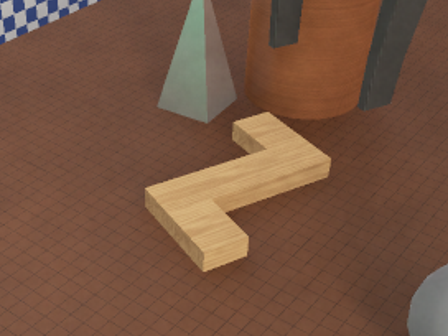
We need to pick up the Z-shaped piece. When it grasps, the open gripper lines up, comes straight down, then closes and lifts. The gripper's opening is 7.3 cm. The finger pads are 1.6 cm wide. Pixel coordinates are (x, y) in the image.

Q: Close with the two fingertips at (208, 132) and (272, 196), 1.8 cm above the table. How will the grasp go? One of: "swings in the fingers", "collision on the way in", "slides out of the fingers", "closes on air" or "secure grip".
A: closes on air
